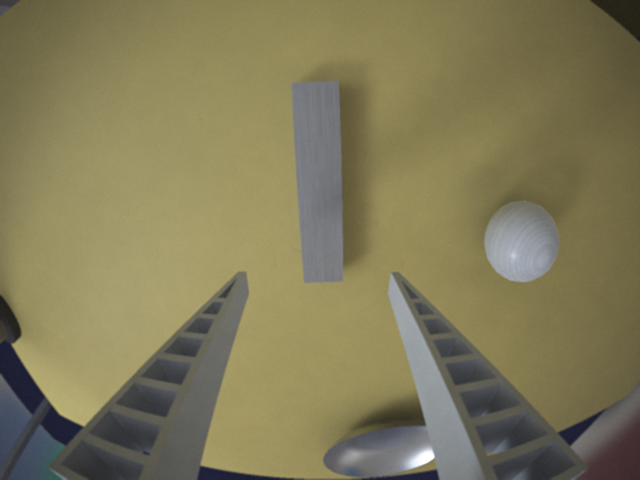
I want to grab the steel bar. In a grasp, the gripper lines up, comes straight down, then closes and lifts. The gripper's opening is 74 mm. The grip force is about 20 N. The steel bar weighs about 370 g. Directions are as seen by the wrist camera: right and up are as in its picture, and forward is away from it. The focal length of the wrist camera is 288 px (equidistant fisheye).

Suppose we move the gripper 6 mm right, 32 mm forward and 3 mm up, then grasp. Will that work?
No.
